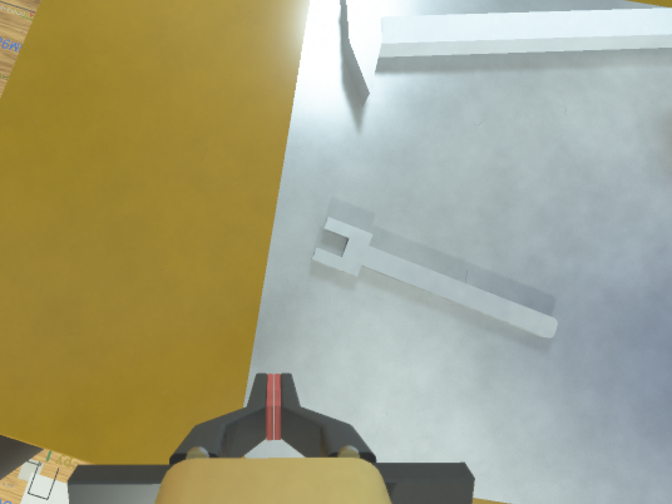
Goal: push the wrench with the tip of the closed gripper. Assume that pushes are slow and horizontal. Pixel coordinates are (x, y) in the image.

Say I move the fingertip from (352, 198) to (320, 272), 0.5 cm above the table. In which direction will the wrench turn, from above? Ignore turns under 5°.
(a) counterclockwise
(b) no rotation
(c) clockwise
a
